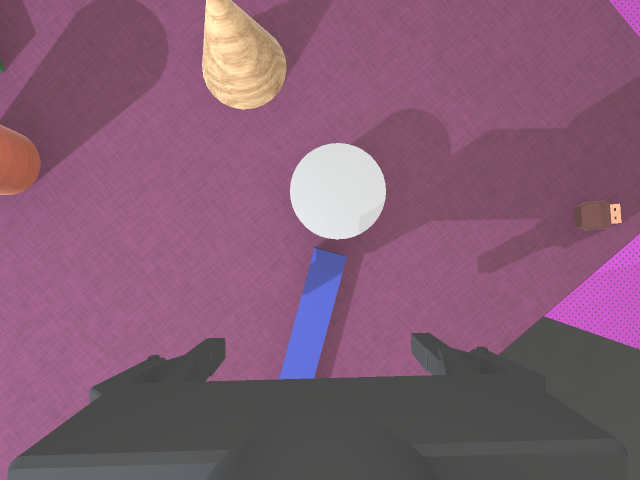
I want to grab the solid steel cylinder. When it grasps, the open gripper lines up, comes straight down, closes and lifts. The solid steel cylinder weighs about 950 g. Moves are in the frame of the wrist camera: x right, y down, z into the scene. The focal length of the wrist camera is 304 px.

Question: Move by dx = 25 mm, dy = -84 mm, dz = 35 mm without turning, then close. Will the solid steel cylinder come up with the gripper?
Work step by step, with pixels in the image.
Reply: Open fingertips: (280, 200) and (433, 197)
Their height above the table: 24 mm
Way in: clear.
The fingers overlap it by 30 mm from their tips.
Width at the pads: 53 mm
Once gripped, the pads press on it head-on.
Weight: about 950 g
Center of mass: (335, 197), 1 mm horizontally from the middle of where it's gripped
The pads can hold that.
Answer: Yes.
